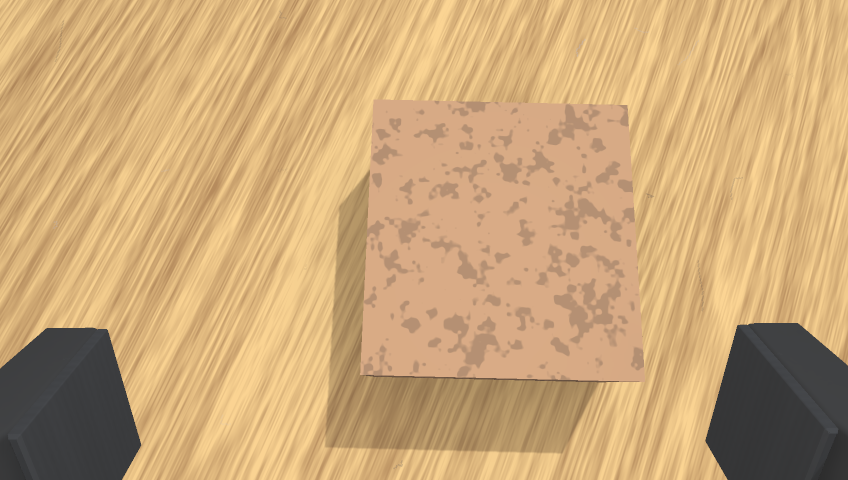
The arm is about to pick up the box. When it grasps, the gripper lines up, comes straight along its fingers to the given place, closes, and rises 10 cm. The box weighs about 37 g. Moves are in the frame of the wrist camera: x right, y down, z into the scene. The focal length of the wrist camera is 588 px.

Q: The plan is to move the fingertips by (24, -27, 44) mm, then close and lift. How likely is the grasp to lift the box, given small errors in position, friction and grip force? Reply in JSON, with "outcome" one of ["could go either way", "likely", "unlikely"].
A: {"outcome": "likely"}

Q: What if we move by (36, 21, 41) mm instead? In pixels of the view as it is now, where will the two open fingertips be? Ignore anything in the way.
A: (369, 434) and (784, 431)
